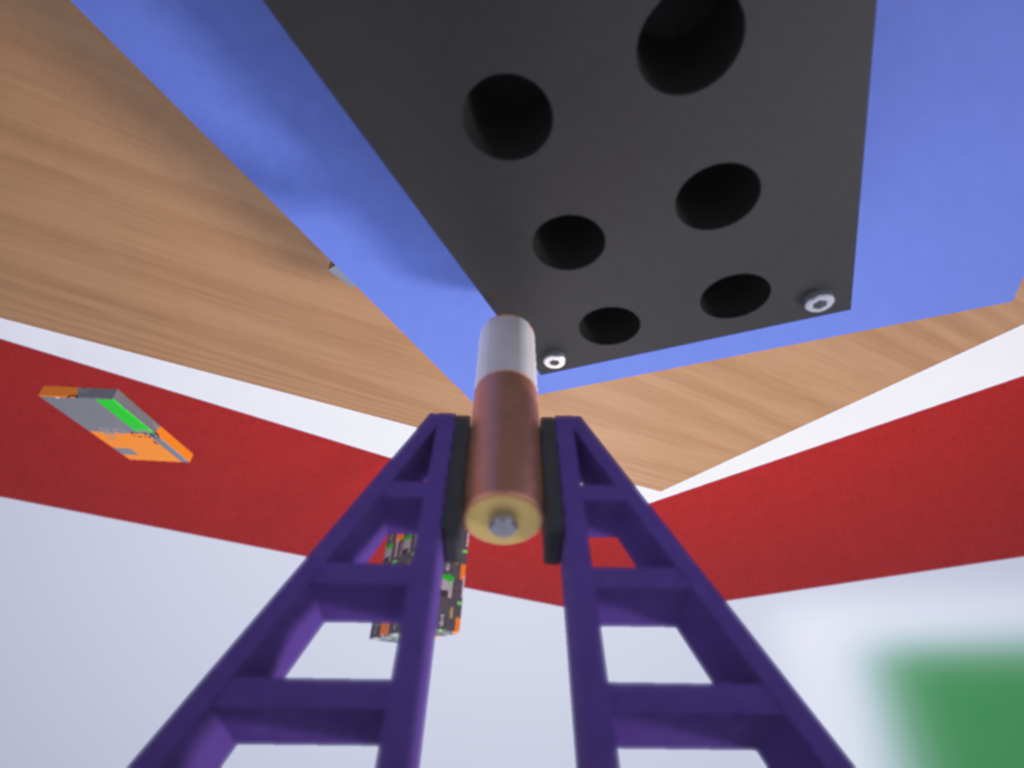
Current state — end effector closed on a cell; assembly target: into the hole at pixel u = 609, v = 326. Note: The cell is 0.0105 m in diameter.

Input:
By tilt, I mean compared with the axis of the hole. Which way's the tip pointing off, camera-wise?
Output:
Away from the camera.
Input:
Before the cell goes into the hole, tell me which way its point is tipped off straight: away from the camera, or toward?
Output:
Away
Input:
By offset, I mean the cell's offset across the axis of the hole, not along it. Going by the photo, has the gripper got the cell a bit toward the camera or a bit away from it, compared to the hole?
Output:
A bit toward the camera, 3.9 mm.
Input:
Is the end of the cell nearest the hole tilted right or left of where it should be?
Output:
left
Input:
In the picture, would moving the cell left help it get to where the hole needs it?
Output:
No
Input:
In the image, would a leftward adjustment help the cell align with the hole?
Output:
No
